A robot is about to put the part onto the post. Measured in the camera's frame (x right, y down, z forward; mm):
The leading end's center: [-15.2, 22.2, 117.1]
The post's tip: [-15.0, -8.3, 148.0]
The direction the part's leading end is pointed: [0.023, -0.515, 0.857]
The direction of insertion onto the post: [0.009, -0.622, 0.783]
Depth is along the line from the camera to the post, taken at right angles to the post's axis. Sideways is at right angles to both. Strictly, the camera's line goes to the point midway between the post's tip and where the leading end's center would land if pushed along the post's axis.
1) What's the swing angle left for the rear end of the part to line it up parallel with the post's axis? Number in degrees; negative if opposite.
-2.1
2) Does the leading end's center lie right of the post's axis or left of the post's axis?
Right
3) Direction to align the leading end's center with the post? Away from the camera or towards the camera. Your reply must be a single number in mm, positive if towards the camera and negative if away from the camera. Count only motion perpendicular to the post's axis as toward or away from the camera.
5
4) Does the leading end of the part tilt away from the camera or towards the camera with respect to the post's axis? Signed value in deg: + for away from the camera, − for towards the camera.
7.1
